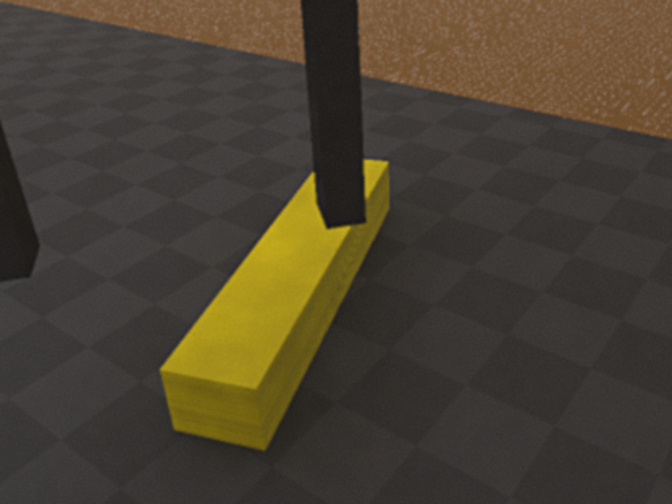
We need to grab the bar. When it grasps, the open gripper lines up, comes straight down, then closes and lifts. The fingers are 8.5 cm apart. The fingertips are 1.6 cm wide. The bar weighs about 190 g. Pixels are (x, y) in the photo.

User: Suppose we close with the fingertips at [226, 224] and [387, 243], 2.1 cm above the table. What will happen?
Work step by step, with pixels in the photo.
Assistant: Way in: clear.
The fingers overlap it by 0.9 cm from their tips.
Width at the pads: 3.7 cm
Once gripped, the pads press on it head-on.
Weight: about 190 g
Center of mass: [302, 269], 2.2 cm horizontally from the middle of where it's gripped
The pads can hold that.
Answer: It's held firmly, and lifts cleanly.
